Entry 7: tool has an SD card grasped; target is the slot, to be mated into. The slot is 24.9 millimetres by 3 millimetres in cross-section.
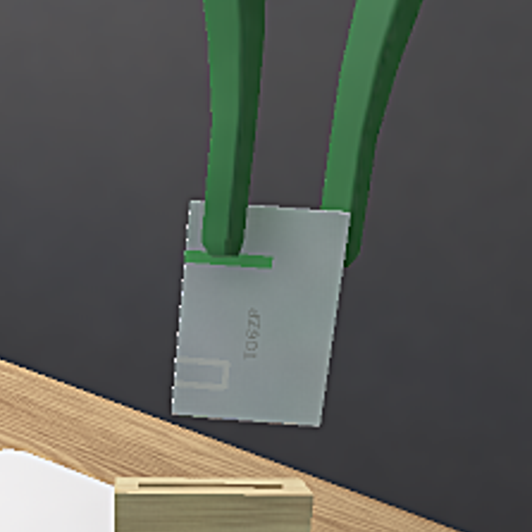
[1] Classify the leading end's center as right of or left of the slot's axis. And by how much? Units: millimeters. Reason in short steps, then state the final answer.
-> Leading end at (244, 420), slot at (211, 485)
Gap along the axis ≈ 11.7 mm
Pushed straight in, it lands at (240, 490)
Its miss has a component of 29.5 px right
Scale that way ≈ 5.96 px/mm
Offset = 29.5 / 5.96 = 4.9 mm
Answer: right, 4.9 mm
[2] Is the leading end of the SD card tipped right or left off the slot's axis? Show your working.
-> Leading end at (244, 420)
30 mm back along its center line: (268, 221)
If it were straight, that would be at (256, 220)
The difference has a component of 11.5 px right
At about 6.7 px/mm, that's 11.5 / 6.7 = 1.7 mm
Its tail end leans asin(1.7 / 30) = 3° that way, so its leading end points left
Answer: left
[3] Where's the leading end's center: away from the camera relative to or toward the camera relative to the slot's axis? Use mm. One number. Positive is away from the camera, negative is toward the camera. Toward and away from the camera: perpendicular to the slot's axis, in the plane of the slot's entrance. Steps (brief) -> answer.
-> Leading end at (244, 420), slot at (211, 485)
Gap along the axis ≈ 11.7 mm
Pushed straight in, it lands at (240, 490)
Its miss has a component of 3.3 px toward the camera
Scale that way ≈ 1.49 px/mm
Offset = 3.3 / 1.49 = 2.2 mm
Answer: -2.2
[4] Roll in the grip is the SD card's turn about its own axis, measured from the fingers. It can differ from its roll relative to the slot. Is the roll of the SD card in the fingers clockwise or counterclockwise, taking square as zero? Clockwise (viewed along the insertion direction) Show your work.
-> Across its leading end, its midline runs from (171, 414) to (318, 426)
Square in the fingers, that would run from (179, 419) to (305, 420)
So it's rolled about 27° clockwise
Answer: clockwise
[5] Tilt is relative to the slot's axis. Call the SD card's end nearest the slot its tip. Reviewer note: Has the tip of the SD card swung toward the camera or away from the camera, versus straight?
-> The tip has swung 2° toward the camera.
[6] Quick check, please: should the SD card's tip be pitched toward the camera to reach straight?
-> No
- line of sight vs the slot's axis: 76°
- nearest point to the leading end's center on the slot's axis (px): (214, 416)
